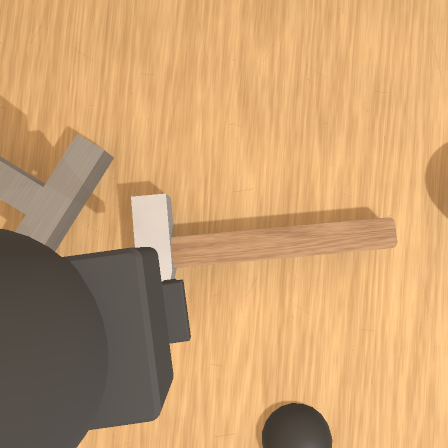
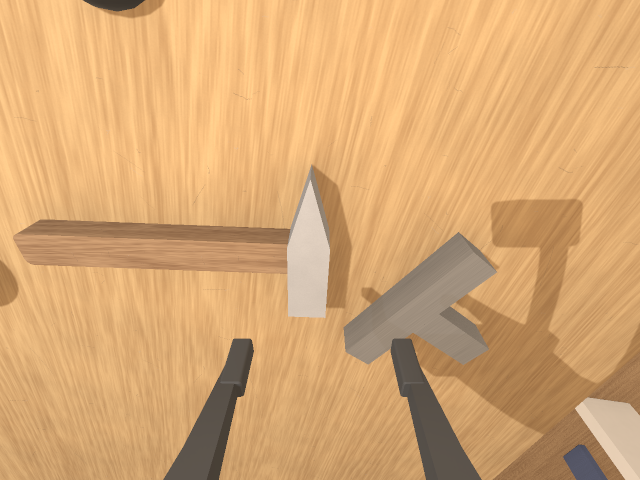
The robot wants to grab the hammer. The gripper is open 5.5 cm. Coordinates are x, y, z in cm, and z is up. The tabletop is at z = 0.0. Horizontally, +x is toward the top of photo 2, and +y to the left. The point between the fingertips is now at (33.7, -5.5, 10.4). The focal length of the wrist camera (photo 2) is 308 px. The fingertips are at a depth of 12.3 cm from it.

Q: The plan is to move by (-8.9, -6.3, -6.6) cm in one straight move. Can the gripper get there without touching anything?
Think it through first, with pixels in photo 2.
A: Path of the gripper's tip: (322, 344) to (407, 353)
Height above the table: 10.4 cm to 3.8 cm
Nothing is in the way.
Answer: Yes
